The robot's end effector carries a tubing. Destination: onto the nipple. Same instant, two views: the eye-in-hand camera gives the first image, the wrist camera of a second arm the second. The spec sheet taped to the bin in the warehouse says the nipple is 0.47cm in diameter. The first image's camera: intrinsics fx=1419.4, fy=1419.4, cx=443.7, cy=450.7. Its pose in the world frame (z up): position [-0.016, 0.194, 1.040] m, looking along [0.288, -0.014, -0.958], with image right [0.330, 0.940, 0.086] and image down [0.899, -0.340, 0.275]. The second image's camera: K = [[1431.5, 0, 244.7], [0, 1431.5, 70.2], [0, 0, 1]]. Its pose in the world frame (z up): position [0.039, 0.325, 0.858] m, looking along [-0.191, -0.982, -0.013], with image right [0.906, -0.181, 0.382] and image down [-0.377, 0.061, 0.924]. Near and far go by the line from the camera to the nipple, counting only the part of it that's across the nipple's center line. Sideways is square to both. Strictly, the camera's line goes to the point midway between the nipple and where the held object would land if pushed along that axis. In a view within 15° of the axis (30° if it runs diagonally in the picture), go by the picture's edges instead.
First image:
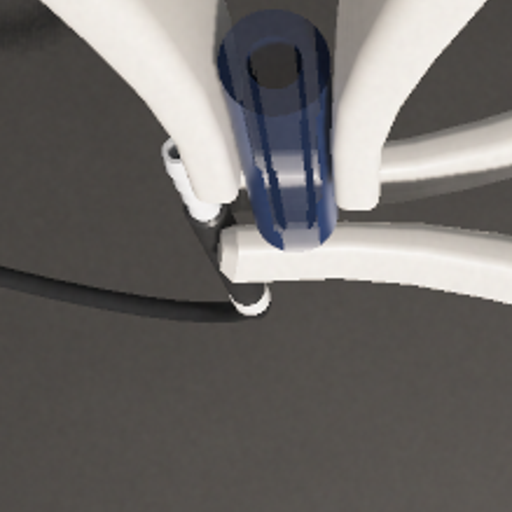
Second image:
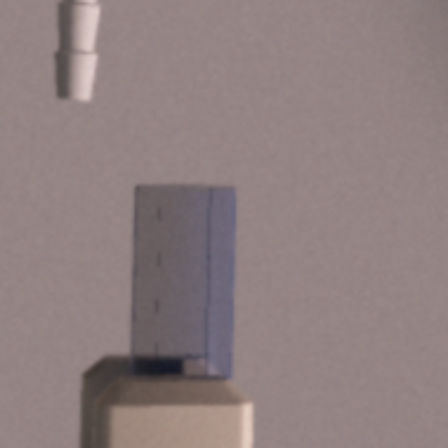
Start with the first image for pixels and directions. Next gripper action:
Swing the tubing's back end 3 deg to the left and 3 deg away from the viewer, pivoting on its leading end. Shift the tubing 11 mm to the left and 17 mm away from the viewer. Then slide it straight on.
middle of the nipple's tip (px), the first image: (176, 150)
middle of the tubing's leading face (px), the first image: (296, 213)
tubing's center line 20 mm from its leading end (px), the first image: (288, 157)
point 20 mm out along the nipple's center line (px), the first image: (143, 86)
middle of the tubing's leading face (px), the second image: (185, 185)
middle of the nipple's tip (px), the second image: (73, 98)
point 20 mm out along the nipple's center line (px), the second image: (63, 278)
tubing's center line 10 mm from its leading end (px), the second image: (183, 285)
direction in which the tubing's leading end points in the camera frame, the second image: [0.02, -1.00, 0.05]
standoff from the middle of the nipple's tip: 8 mm
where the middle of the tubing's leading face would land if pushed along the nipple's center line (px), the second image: (189, 110)
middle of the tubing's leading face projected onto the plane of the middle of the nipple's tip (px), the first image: (302, 232)

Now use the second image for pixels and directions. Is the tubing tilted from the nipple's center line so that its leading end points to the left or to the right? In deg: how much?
2 deg left

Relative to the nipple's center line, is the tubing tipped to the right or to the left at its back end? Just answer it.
right
